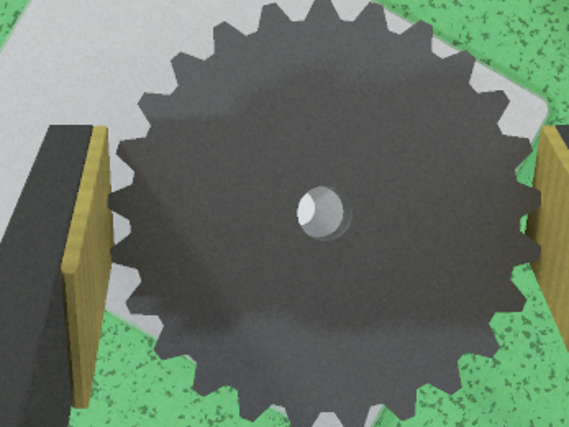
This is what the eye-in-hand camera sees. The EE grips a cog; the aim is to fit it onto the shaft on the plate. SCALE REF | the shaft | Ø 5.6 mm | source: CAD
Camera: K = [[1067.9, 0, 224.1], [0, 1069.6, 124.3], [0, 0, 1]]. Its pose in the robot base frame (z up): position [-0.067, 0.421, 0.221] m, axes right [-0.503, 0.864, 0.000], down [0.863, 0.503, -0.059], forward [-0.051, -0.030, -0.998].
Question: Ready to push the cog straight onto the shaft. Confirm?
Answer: Yes. It's lined up and straight, so push it straight on.
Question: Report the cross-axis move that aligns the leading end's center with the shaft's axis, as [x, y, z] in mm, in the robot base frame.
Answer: [0.2, 0.1, 0.0]
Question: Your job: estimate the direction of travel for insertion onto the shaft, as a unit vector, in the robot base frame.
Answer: [0.00, 0.00, -1.00]
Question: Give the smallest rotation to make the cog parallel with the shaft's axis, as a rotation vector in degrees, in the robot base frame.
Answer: [0, 0, 0]
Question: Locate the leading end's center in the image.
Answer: (317, 211)
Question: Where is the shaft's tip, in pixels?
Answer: (296, 207)
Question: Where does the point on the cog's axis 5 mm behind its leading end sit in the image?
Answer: (321, 212)
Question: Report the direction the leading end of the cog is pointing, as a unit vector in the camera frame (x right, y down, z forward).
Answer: [0.00, 0.06, 1.00]
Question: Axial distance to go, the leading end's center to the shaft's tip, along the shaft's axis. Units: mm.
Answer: Unclear from nearly end-on: probably 27 to 45 mm. A look from the side would settle it.
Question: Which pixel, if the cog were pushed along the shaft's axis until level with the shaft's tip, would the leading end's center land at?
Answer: (296, 206)
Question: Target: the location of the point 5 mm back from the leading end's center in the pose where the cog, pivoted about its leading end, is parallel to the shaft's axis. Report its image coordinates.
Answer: (321, 212)
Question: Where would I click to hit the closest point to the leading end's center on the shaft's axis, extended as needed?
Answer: (317, 213)
